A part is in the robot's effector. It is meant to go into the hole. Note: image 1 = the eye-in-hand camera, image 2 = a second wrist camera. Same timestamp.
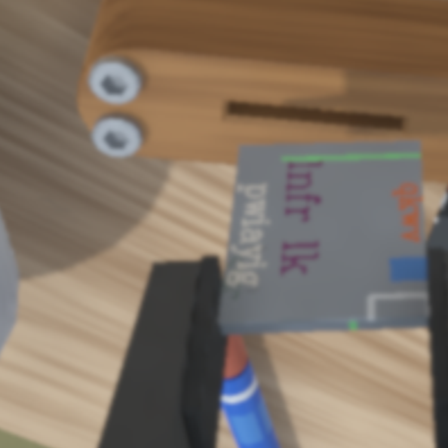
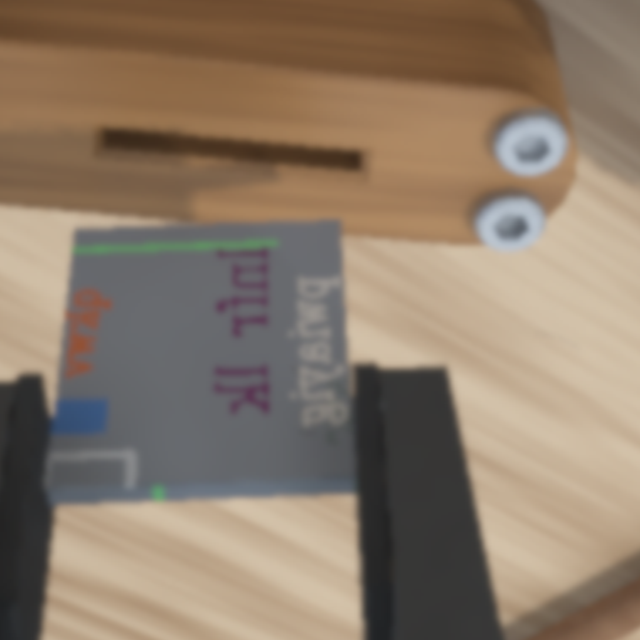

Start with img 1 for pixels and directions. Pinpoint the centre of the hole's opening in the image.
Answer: (316, 119)
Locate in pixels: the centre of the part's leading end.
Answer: (330, 147)
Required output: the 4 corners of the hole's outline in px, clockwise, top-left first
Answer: (227, 103), (404, 120), (401, 134), (227, 118)
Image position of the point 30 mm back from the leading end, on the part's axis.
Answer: (324, 313)
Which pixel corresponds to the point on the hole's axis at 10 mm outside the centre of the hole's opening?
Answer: (313, 165)
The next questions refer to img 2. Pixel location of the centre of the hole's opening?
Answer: (234, 154)
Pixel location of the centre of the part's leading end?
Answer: (208, 231)
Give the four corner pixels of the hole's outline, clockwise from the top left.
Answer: (102, 131), (365, 155), (361, 177), (101, 153)
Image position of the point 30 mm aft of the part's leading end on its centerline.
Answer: (202, 474)
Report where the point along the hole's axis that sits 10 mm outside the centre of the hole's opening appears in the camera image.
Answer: (233, 222)
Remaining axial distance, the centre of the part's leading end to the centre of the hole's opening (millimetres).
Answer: 9 mm
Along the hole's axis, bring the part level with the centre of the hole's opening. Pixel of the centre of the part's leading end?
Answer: (210, 171)
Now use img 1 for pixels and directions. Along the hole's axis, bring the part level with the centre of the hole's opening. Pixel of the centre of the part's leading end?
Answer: (331, 107)
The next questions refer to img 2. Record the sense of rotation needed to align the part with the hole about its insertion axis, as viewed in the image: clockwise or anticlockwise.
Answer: clockwise
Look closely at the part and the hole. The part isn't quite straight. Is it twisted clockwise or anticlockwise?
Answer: anticlockwise
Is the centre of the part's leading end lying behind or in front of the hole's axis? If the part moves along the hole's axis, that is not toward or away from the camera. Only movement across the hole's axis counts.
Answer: Behind
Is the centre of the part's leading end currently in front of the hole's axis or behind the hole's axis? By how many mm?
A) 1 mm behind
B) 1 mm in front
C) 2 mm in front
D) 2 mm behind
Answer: D
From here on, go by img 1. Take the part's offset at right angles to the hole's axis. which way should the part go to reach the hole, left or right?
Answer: left
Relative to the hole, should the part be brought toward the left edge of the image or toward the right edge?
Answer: It should be brought toward the left edge.
